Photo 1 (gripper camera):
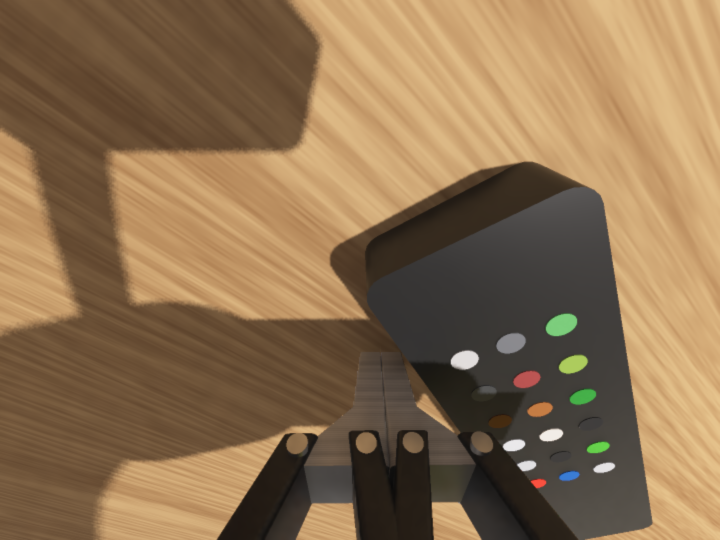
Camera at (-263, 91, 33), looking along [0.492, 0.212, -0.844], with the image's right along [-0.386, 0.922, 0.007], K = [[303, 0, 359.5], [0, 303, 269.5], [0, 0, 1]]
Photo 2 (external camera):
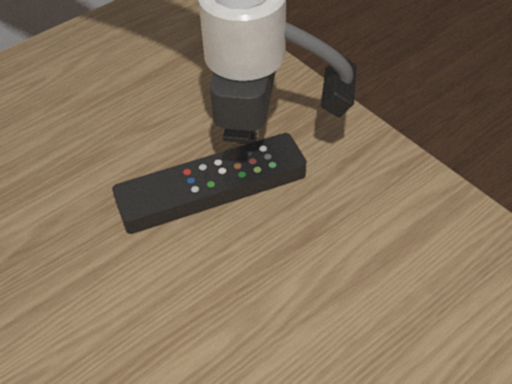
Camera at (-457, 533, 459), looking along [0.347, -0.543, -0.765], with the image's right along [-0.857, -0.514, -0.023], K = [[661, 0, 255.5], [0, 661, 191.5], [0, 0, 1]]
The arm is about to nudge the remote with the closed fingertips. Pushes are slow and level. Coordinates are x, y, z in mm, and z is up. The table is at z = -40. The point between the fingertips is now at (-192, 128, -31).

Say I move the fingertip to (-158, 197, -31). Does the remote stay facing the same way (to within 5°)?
Yes.
